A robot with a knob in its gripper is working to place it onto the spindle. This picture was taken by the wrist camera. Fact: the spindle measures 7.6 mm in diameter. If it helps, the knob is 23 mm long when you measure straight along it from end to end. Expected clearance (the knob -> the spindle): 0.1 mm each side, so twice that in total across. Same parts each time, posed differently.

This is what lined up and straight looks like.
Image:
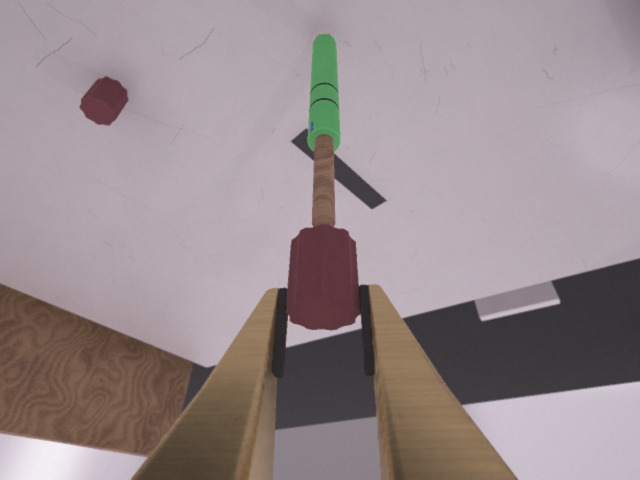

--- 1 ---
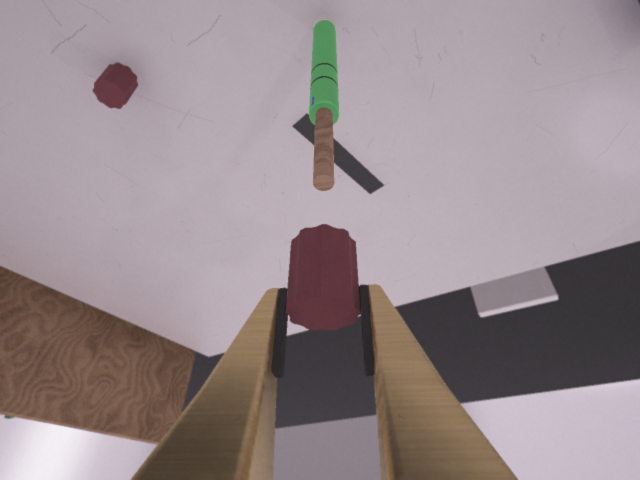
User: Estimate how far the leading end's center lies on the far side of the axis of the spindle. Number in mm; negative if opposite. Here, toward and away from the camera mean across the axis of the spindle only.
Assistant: 0.0

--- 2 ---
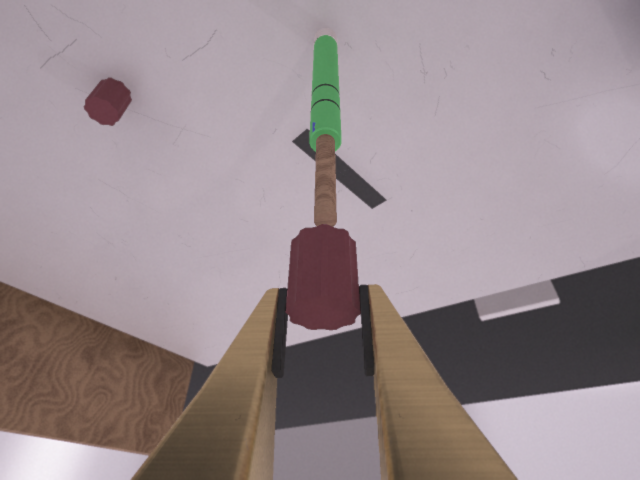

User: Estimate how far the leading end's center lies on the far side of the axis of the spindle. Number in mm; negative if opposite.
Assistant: -1.7

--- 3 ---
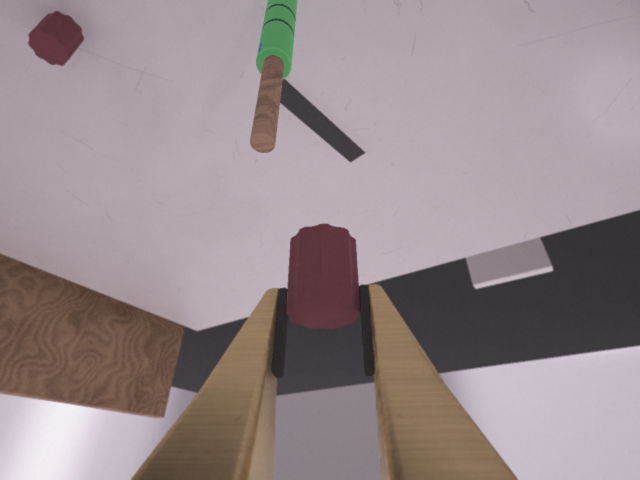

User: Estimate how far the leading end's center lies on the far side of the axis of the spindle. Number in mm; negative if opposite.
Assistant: 15.6

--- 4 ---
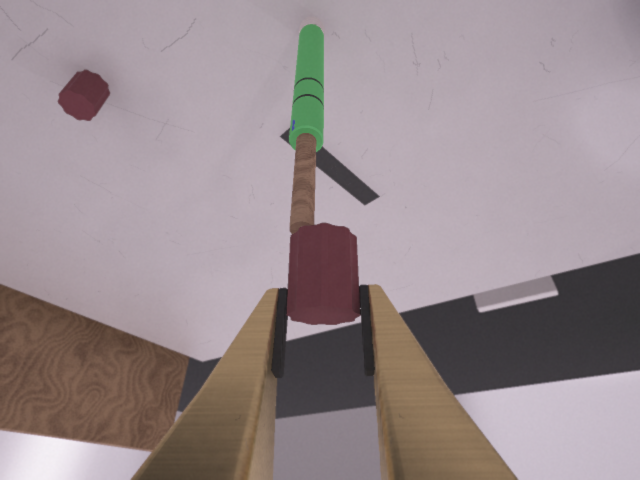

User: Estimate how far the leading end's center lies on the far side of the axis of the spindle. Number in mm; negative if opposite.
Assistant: -0.4

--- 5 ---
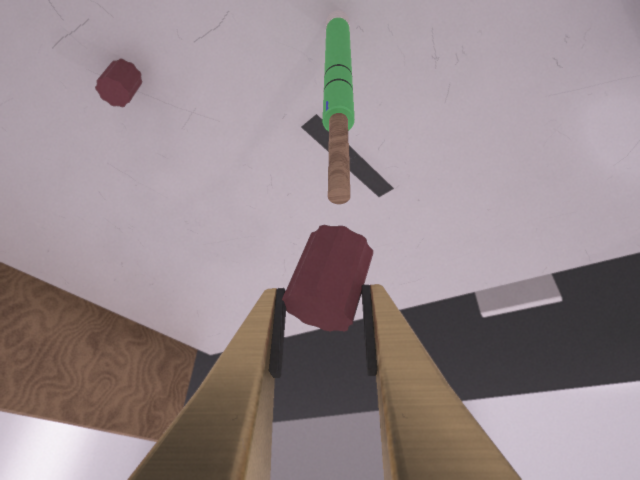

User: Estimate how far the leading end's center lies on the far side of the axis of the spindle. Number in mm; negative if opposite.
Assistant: 1.7

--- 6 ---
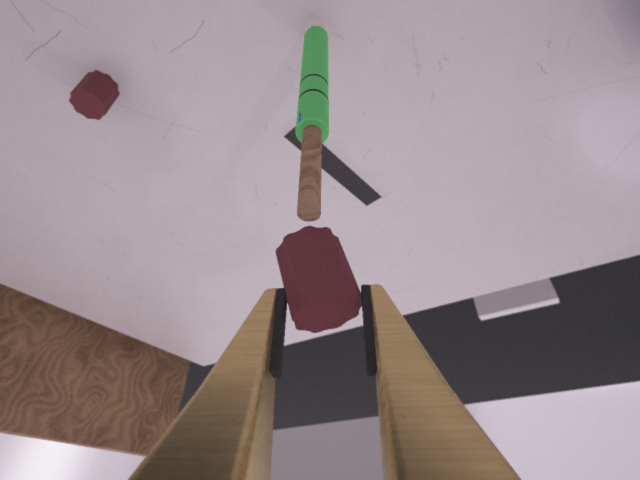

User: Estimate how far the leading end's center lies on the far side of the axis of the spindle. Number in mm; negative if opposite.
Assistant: 4.1

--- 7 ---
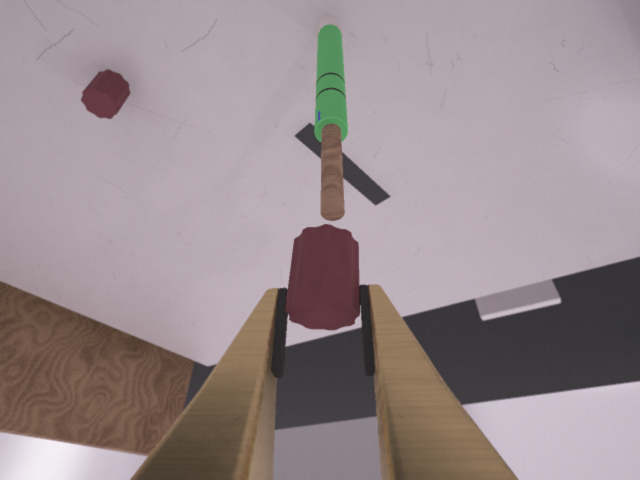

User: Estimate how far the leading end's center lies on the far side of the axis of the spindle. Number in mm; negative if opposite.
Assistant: 4.1
